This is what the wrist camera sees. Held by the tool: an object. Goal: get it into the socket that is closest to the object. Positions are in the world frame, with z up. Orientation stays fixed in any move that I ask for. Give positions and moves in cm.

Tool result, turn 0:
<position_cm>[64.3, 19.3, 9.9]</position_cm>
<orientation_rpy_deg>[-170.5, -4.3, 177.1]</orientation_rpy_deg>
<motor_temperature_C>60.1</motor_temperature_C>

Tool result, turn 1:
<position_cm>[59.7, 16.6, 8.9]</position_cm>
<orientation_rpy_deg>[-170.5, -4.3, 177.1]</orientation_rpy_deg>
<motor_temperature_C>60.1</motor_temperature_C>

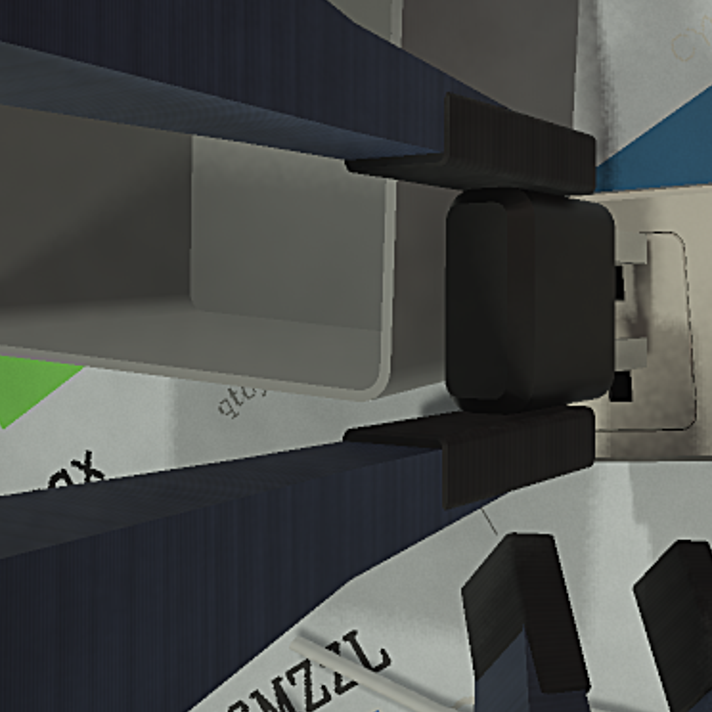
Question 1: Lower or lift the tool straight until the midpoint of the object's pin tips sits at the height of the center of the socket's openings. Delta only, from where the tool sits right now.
[0.0, 0.0, -0.1]
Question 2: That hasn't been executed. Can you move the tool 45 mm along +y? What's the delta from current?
[0.0, 4.5, 0.0]
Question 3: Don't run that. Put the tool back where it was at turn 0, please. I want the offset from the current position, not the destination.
[4.6, 2.7, 1.0]
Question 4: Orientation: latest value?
[-170.5, -4.3, 177.1]
